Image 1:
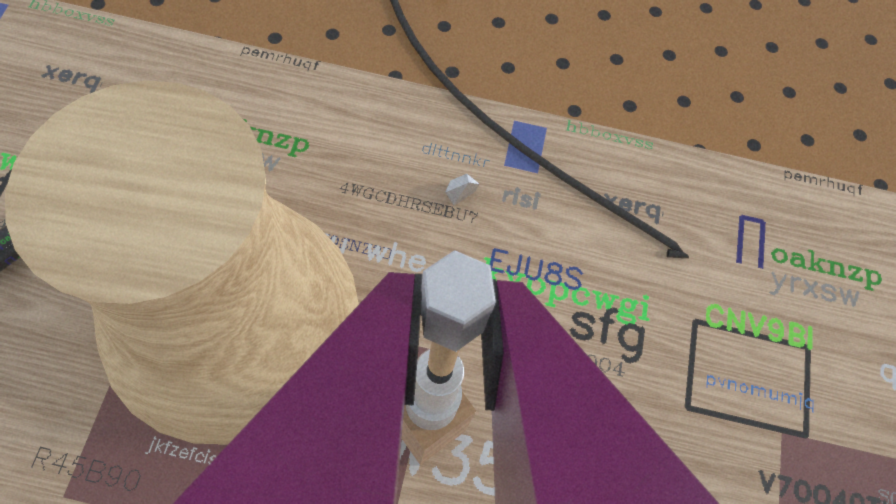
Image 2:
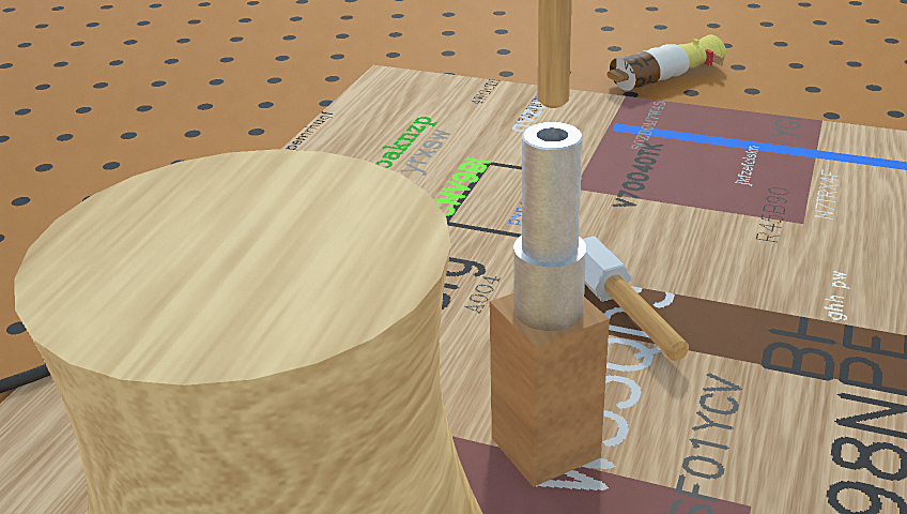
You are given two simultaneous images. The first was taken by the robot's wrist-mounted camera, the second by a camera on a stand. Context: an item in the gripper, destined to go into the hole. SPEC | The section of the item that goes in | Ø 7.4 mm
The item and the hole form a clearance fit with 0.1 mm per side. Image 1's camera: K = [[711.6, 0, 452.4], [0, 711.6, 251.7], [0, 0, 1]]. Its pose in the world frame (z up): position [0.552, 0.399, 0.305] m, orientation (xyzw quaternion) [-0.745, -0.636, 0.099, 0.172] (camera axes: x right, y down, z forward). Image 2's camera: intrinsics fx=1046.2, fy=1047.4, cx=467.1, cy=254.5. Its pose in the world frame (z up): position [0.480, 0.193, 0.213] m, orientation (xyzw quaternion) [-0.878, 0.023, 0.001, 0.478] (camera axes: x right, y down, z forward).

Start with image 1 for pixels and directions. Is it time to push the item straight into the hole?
Yes. It's lined up and straight, so guide it straight in.
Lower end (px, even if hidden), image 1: (441, 364)
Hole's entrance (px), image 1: (439, 370)
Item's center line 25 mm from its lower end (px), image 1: (446, 339)
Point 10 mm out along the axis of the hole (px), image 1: (441, 362)
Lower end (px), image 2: (553, 103)
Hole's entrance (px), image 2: (552, 134)
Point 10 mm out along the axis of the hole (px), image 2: (553, 96)
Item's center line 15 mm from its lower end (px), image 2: (554, 42)
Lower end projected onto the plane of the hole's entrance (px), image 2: (552, 134)
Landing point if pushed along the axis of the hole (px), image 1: (439, 370)
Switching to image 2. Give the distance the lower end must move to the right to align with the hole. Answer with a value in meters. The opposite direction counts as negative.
0.0000
